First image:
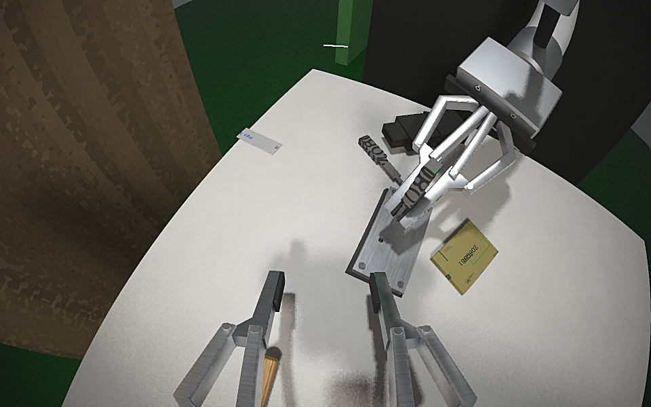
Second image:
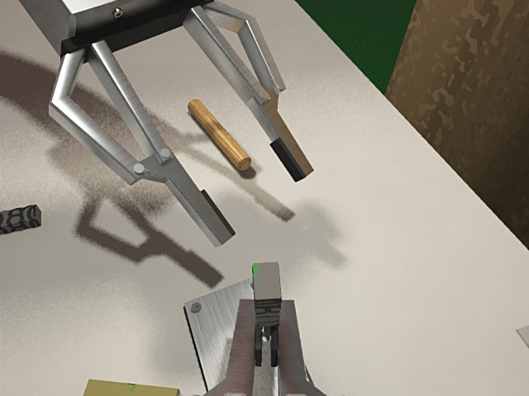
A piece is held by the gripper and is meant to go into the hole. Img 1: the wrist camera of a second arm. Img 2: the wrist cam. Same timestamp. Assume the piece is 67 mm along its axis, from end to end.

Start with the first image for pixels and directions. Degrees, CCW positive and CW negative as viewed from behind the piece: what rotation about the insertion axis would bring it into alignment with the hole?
18°

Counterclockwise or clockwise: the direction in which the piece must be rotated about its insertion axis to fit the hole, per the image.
counterclockwise

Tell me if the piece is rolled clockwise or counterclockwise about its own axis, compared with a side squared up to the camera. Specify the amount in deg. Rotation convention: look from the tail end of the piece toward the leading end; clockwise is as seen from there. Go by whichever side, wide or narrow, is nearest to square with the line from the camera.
Hard to tell from this view: probably between 25° clockwise and 20° counterclockwise. A closer look or another angle would help.

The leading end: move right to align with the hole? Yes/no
No

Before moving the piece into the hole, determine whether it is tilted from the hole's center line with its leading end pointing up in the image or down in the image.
Down

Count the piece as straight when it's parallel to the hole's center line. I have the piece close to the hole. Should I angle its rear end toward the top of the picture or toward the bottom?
Bottom

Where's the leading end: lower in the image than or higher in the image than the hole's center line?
Higher

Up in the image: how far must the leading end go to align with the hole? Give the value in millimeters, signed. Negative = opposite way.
-3.9

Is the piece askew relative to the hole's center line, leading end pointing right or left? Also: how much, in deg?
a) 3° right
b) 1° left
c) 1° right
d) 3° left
d

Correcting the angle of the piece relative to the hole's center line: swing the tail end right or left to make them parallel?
Left

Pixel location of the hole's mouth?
(381, 239)

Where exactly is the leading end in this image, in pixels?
(392, 223)

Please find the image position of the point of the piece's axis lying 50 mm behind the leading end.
(421, 182)

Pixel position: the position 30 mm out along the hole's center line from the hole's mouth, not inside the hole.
(393, 224)

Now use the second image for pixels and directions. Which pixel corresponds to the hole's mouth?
(265, 336)

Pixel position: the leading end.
(266, 328)

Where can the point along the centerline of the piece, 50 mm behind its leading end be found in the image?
(266, 296)

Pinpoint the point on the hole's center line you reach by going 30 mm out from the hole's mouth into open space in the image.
(262, 314)

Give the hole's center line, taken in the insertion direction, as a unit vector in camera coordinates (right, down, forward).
[0.04, 0.61, 0.79]

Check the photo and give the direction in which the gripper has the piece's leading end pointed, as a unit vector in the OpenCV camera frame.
[0.01, 0.52, 0.86]

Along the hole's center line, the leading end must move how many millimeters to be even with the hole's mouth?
23.6 mm

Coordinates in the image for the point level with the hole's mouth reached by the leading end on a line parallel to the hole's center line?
(268, 344)

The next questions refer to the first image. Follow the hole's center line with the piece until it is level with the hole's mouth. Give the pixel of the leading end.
(383, 235)

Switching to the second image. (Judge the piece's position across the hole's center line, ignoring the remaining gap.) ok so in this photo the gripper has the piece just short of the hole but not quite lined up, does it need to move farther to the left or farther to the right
farther to the left
